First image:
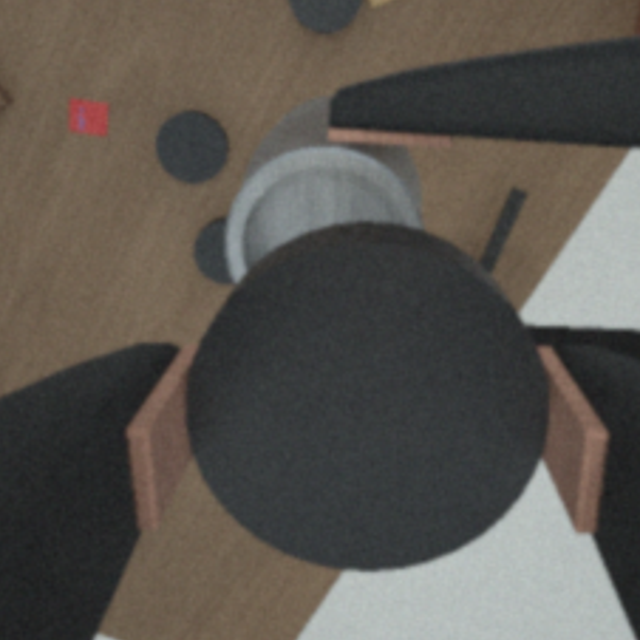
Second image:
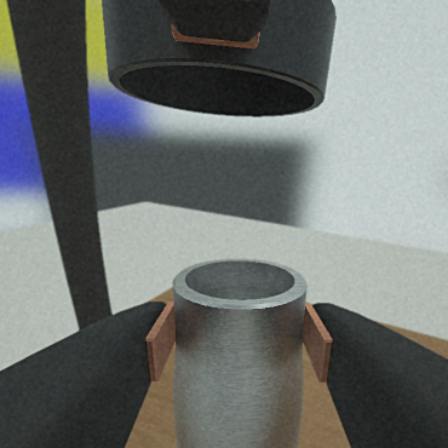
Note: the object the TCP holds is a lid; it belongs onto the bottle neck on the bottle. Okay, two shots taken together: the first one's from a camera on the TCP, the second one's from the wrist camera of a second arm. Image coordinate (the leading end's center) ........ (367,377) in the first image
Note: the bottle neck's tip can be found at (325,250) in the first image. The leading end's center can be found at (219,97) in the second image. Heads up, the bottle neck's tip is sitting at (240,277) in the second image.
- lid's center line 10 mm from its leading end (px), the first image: (367,411)
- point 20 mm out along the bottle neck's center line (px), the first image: (320,285)
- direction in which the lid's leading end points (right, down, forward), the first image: [0.01, -0.32, 0.95]
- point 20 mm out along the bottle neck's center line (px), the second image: (241,206)
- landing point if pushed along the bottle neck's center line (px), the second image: (222,286)
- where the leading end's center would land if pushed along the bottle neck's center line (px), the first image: (363,276)

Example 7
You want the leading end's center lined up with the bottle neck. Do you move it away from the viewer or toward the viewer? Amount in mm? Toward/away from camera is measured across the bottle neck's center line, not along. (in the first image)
5 mm toward

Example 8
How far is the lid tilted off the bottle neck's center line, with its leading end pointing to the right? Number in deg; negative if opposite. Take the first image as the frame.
1.3

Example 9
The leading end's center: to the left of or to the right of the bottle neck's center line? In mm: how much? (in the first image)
8 mm right

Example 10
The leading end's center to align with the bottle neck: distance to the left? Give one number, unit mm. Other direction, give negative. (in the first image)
8

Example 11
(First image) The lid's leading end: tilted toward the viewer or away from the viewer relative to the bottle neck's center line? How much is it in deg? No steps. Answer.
2.9° away

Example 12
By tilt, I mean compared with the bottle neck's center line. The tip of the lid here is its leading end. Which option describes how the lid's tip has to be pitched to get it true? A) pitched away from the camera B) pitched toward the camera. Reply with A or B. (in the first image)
B

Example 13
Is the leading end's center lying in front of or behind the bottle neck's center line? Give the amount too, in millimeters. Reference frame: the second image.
7 mm in front

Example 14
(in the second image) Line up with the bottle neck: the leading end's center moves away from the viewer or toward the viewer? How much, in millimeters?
7 mm away
